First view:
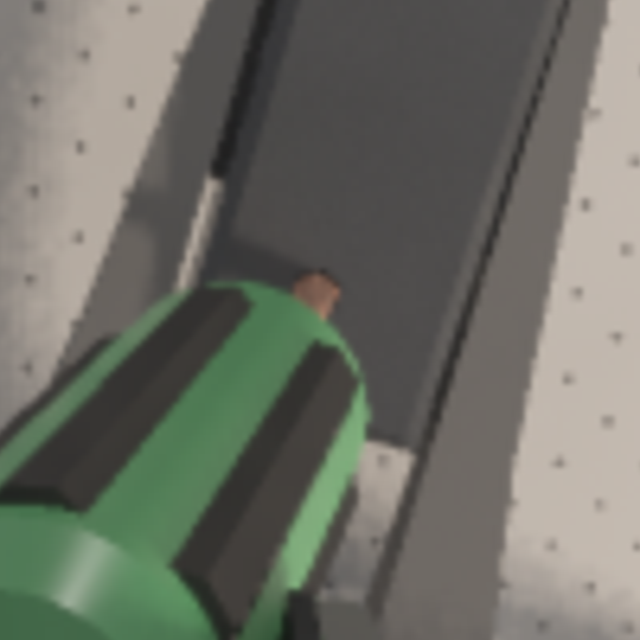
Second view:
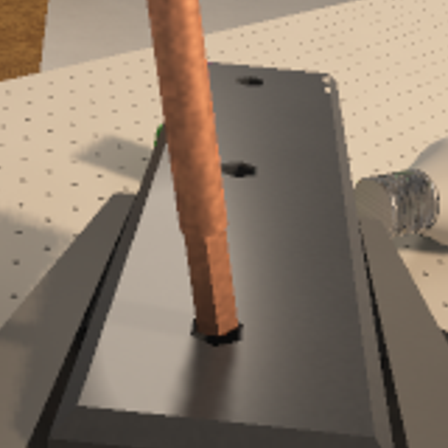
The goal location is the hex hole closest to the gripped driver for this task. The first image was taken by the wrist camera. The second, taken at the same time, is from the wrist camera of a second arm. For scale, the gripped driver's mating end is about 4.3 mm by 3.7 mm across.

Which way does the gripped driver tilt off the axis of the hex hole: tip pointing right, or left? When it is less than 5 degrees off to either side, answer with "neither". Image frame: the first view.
right

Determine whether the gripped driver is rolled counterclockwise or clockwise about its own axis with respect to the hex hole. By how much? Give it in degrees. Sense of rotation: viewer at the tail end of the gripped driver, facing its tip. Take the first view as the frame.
9.3 degrees counterclockwise

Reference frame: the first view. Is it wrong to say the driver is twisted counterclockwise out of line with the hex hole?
No

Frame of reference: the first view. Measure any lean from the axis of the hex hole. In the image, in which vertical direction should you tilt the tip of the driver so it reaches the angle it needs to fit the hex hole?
Up

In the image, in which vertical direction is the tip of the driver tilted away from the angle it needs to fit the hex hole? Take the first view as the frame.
Down
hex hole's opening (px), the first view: (316, 291)
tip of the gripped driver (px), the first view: (316, 292)
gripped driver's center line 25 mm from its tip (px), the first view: (279, 345)
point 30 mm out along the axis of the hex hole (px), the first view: (336, 375)
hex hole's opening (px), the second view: (217, 329)
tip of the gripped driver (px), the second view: (217, 325)
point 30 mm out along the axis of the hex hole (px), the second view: (246, 11)
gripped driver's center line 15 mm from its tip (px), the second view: (196, 174)
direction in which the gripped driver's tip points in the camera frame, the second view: [0.11, 0.95, 0.29]
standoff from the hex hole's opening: 0.4 mm
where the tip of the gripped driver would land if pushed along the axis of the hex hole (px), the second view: (217, 329)
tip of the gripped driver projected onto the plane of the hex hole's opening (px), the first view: (316, 291)
